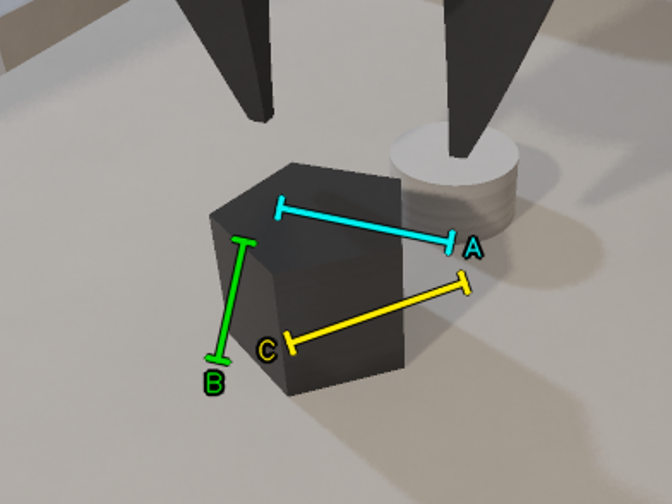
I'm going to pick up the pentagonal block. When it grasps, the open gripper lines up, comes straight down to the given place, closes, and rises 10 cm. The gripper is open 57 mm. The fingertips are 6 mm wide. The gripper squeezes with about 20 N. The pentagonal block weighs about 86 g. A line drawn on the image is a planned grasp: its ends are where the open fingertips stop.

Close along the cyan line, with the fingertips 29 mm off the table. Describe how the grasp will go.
It's held firmly, and lifts cleanly.
